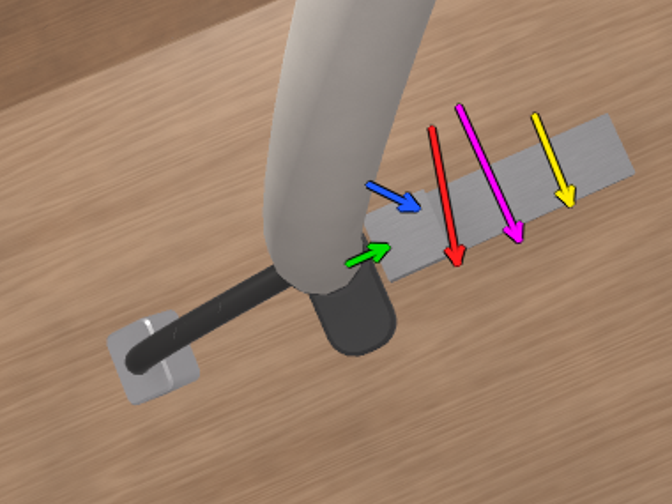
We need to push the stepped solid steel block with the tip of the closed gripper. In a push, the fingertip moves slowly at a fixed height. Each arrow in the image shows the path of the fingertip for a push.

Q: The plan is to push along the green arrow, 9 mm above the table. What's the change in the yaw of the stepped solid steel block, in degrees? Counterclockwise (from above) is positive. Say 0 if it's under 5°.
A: 0
